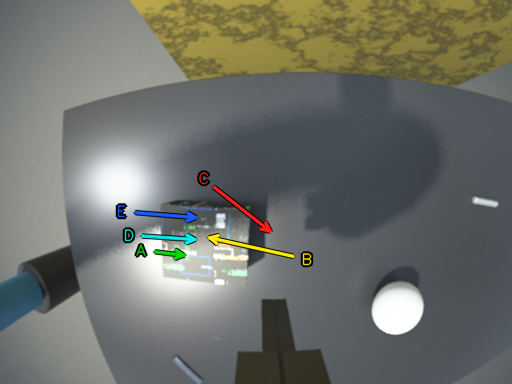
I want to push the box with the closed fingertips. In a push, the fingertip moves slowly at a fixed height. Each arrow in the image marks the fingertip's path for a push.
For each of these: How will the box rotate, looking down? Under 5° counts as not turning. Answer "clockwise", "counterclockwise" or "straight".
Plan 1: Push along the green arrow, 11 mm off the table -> counterclockwise
